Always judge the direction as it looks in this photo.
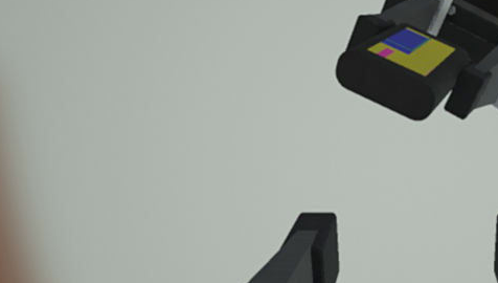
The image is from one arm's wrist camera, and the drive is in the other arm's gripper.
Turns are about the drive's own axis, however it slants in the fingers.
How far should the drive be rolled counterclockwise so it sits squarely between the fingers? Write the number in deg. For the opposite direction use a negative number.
-3
